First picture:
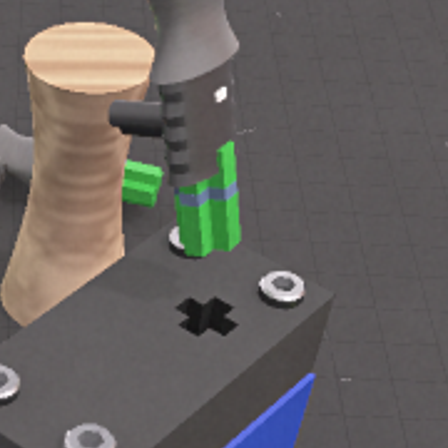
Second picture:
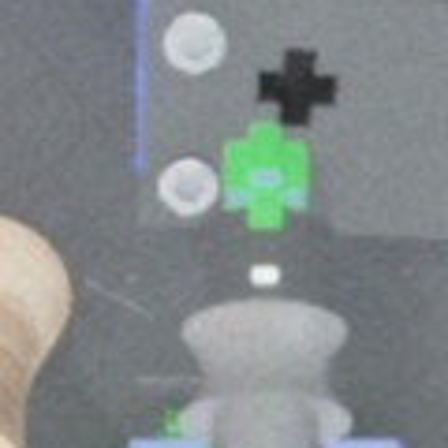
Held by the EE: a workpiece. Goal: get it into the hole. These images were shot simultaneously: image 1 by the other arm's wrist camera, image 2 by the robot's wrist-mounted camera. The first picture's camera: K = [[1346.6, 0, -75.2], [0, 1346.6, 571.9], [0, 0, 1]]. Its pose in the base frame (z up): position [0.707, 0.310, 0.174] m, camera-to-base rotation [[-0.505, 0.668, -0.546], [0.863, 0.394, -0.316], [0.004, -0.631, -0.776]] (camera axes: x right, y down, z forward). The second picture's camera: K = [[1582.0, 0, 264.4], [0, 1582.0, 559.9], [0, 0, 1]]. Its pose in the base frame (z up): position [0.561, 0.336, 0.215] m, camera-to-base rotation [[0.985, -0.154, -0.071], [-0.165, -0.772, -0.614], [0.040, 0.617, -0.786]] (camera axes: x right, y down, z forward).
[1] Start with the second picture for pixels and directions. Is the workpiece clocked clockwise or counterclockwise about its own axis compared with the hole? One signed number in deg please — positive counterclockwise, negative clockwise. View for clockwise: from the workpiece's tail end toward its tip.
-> 4

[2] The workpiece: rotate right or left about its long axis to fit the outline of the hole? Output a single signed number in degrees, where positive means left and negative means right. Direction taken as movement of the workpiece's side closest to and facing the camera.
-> -4

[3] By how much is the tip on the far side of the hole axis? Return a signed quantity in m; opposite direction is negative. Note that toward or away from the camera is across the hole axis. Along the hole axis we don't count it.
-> 0.0030

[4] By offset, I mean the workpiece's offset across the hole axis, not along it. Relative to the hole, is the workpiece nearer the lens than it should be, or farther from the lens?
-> Farther

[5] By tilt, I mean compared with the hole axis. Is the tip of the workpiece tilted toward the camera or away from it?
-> toward

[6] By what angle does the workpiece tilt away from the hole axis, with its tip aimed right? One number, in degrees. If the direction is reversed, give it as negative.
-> 4

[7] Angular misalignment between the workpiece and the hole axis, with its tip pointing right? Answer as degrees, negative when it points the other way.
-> 4
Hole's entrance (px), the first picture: (206, 316)
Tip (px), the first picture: (209, 243)
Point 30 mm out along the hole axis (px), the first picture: (247, 125)
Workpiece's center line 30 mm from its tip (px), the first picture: (190, 20)
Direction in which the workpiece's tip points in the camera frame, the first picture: [0.21, 0.78, 0.60]
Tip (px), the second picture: (264, 153)
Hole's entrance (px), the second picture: (297, 88)
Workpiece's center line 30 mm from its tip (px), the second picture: (264, 372)
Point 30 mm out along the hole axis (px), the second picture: (315, 213)
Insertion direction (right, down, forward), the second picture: [-0.04, -0.62, 0.79]
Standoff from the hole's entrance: 0.0085 m
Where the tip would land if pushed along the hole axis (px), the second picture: (261, 120)
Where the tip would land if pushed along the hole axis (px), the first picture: (199, 292)
